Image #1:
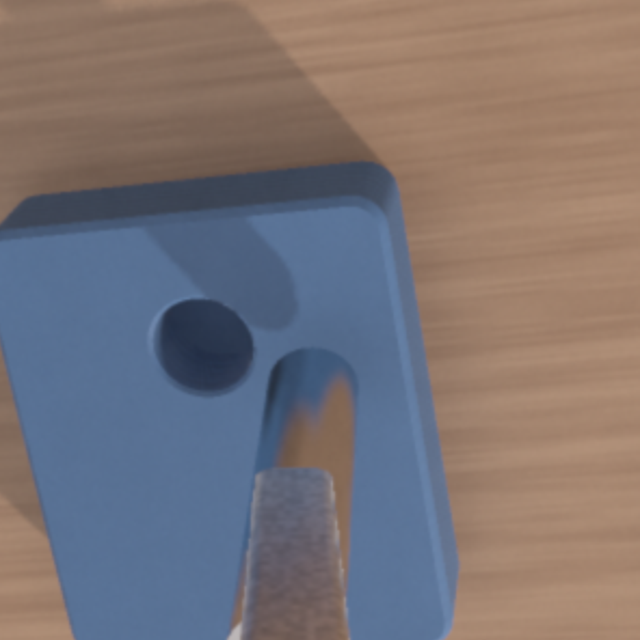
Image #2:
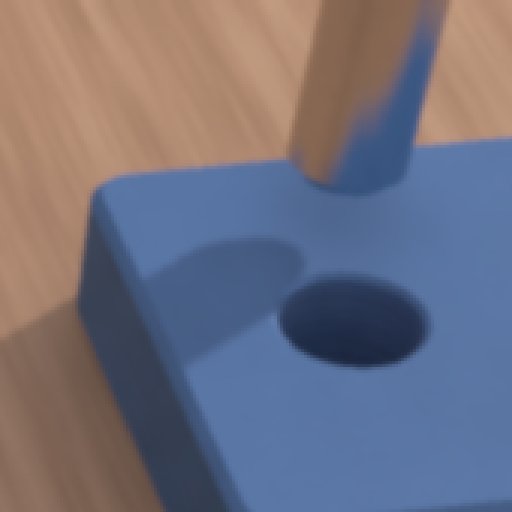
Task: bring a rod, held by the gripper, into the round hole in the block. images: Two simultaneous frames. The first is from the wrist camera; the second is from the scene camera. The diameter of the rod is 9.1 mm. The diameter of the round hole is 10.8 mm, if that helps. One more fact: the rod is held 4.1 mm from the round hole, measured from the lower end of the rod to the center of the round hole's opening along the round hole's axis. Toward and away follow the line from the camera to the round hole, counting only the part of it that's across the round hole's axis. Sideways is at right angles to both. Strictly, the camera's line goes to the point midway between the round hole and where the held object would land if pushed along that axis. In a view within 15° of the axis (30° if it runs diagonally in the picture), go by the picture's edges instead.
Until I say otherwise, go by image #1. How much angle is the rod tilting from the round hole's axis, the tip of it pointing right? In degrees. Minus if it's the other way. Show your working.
Tip at [313, 379]
10 mm back along its center line: [307, 438]
If it were straight, that would be at [296, 431]
The difference has a component of 12.8 px right
At about 10.67 px/mm, that's 12.8 / 10.67 = 1.2 mm
Its tail end leans asin(1.2 / 10) = 7° that way, so its tip points left
Answer: -7
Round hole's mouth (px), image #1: [202, 347]
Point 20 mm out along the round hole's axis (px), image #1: [151, 447]
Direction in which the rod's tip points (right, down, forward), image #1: [0.06, -0.37, 0.93]
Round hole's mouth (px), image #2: [351, 319]
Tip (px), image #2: [343, 174]
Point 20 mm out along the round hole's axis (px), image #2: [397, 89]
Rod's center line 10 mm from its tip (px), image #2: [372, 54]
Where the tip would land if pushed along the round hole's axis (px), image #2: [334, 219]
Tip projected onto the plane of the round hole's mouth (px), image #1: [320, 360]
